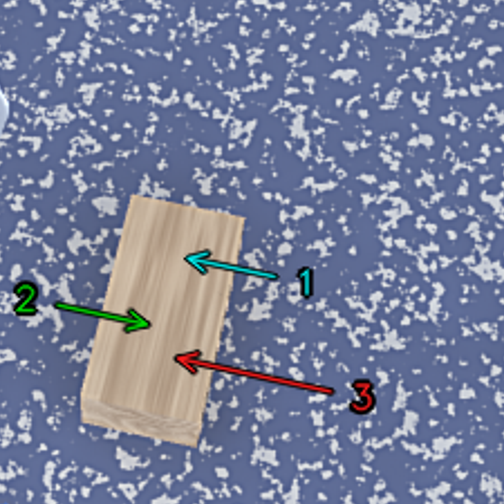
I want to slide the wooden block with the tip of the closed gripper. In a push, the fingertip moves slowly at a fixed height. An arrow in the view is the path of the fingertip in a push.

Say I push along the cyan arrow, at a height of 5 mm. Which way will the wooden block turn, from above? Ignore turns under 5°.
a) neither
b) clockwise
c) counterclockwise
c
